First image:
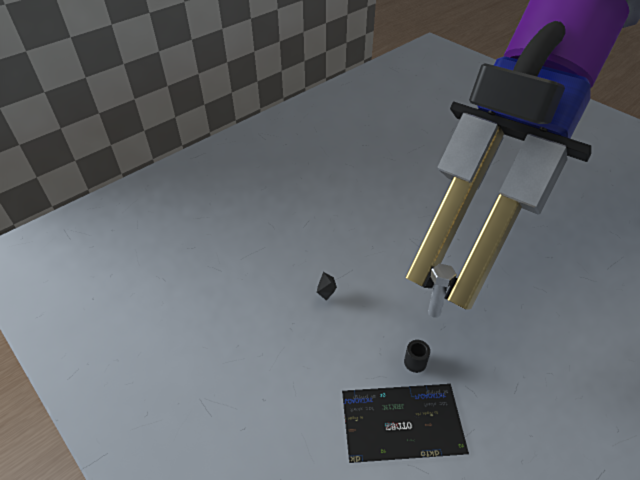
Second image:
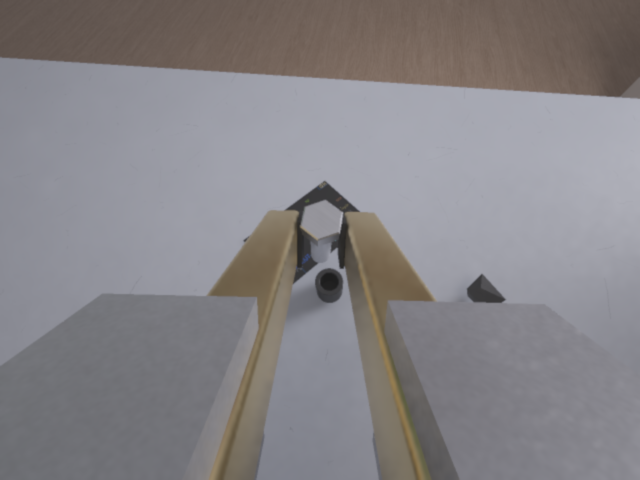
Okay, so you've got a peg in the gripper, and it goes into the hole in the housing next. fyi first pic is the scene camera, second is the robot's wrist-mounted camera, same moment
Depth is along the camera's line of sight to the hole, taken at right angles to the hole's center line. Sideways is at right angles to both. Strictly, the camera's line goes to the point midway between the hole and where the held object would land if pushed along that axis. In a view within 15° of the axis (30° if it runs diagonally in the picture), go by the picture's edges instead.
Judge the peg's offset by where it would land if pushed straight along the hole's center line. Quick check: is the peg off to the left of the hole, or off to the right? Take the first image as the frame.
It's off to the right.

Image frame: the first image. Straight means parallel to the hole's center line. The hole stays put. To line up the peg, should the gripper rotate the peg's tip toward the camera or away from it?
Rotate the tip 6° away from the camera.

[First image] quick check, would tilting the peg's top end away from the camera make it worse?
yes

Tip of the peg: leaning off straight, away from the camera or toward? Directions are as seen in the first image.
Toward
